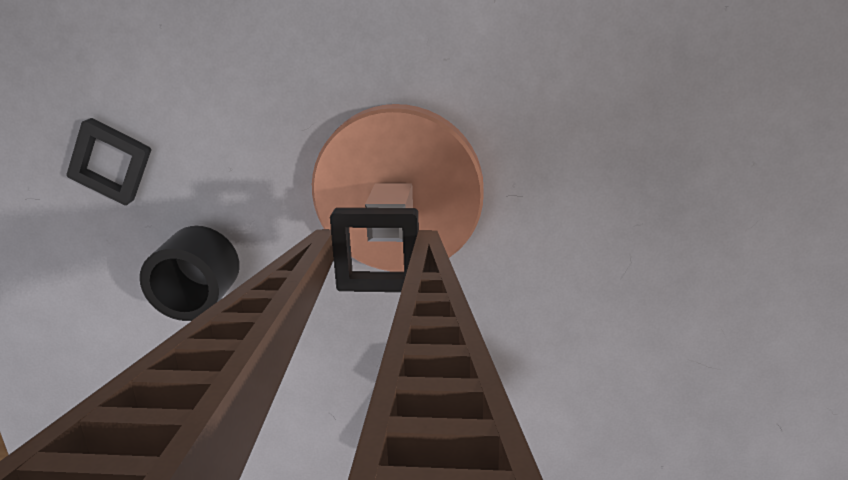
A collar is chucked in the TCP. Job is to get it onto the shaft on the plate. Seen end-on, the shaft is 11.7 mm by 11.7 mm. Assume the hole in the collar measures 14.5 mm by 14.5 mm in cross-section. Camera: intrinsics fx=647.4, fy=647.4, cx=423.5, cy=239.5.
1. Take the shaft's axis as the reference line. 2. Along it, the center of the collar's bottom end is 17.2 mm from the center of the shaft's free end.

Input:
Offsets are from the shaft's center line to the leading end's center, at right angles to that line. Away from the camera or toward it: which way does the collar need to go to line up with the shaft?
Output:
away
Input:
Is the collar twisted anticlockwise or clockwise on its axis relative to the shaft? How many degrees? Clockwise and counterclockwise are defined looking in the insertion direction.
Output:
0°
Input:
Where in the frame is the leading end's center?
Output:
[377, 246]
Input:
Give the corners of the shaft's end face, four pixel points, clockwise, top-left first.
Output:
[371, 213], [398, 213], [399, 238], [372, 237]
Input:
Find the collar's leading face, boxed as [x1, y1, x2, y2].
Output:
[333, 207, 420, 284]
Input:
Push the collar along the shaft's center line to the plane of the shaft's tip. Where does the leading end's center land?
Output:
[386, 222]
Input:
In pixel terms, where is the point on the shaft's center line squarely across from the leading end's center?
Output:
[376, 250]
